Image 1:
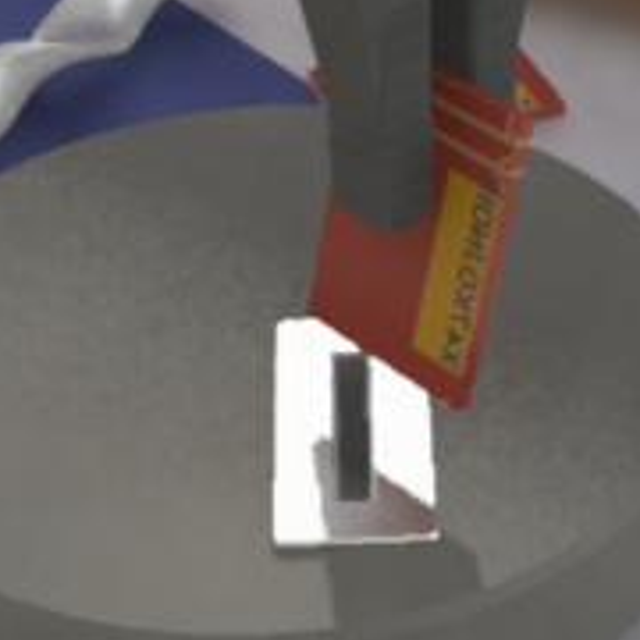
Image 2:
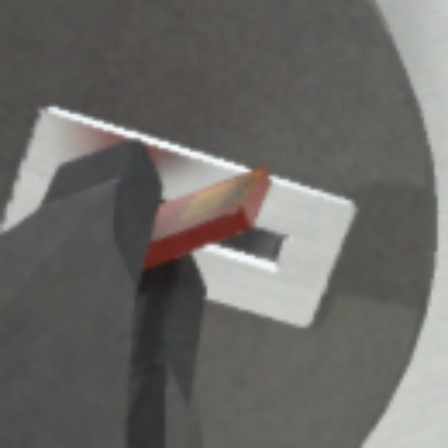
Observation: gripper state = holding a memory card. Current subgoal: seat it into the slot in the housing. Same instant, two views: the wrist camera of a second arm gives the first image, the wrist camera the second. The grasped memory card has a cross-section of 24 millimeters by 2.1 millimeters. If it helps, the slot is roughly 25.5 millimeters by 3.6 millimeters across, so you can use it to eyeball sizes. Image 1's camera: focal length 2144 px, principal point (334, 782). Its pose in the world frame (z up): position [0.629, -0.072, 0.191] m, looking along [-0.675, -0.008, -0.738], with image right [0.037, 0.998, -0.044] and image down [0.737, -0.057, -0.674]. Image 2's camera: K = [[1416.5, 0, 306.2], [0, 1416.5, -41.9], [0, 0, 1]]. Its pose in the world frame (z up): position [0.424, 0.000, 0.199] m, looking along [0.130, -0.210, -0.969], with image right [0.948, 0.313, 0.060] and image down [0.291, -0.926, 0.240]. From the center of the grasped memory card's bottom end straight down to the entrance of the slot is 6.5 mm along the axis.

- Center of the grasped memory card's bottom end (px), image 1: (385, 361)
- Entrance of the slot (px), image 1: (352, 422)
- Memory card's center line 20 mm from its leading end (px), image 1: (420, 186)
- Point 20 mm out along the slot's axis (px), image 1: (345, 268)
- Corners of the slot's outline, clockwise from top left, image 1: (335, 353), (366, 352), (371, 496), (337, 497)
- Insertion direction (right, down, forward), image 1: [0.04, 0.67, 0.74]
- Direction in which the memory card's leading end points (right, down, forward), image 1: [-0.17, 0.78, 0.60]
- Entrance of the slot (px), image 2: (179, 221)
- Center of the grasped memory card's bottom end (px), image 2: (170, 210)
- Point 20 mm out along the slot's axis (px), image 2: (173, 301)
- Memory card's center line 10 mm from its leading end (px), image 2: (157, 225)
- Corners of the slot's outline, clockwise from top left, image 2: (80, 176), (285, 239), (275, 265), (70, 203)
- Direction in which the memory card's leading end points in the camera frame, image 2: [0.03, 0.02, 1.00]
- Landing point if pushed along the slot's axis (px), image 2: (171, 188)
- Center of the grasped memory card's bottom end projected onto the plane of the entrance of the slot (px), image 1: (386, 408)

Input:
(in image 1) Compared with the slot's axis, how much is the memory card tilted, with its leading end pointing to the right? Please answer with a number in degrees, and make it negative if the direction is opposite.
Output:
-13

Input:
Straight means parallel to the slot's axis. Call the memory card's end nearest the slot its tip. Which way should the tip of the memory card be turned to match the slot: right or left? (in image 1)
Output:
Right

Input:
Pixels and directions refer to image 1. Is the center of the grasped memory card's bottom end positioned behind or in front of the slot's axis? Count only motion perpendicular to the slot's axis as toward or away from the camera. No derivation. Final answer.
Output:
Behind

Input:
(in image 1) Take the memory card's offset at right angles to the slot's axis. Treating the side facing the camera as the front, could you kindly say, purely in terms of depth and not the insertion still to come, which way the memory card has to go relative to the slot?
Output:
Toward the front

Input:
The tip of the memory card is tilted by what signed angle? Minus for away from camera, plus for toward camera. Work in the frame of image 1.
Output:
+10°

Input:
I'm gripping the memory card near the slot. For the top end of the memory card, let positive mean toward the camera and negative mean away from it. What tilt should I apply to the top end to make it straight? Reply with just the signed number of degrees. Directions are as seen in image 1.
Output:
10

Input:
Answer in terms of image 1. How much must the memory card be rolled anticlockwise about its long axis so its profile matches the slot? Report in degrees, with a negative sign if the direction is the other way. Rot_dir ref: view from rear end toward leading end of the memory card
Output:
-41
